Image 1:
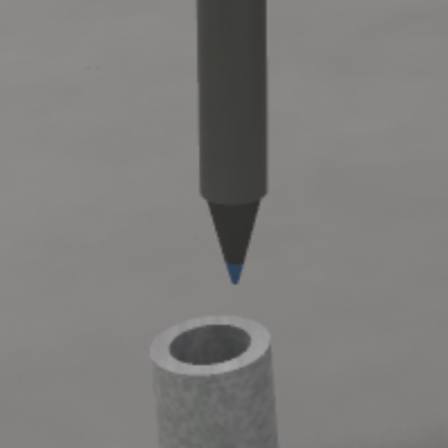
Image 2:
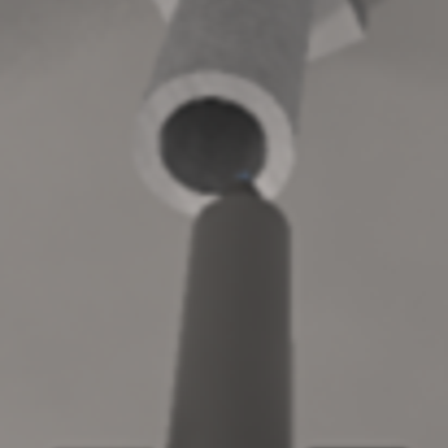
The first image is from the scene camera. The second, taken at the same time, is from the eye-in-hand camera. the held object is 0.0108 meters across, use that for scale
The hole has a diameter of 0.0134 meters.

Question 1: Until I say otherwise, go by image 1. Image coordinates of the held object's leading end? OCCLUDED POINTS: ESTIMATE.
[235, 282]
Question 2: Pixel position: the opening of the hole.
[210, 344]
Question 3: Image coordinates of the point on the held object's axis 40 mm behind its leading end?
[232, 45]
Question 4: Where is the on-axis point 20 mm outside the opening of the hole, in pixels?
[200, 230]
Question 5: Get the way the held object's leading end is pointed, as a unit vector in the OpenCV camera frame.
[-0.01, 0.97, 0.23]
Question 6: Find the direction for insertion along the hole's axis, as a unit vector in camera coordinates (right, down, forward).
[0.05, 0.97, 0.23]
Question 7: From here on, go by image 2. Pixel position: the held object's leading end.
[244, 176]
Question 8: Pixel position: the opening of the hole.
[213, 147]
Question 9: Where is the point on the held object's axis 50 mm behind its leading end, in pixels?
[232, 410]
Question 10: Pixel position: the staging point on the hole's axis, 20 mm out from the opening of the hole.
[195, 221]
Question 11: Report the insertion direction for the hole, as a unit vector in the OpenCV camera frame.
[-0.02, -0.47, 0.88]
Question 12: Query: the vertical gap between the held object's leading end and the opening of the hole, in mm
10.8 mm
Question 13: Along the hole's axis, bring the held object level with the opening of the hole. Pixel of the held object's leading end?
[251, 138]
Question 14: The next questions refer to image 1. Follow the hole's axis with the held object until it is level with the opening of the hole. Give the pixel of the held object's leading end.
[239, 343]
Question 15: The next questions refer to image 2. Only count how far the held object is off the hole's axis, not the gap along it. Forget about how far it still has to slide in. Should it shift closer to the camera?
No
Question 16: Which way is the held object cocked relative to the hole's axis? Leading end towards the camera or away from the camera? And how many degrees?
away, 2 deg
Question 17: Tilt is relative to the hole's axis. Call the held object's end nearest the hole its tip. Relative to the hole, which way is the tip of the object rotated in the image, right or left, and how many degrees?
Left, 3 degrees
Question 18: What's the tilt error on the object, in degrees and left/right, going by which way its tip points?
3° left
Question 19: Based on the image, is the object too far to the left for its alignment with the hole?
No
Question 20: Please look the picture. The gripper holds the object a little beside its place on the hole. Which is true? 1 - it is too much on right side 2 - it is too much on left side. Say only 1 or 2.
1
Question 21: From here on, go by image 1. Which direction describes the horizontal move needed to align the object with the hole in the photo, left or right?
Left
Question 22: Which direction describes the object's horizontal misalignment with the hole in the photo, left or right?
Right
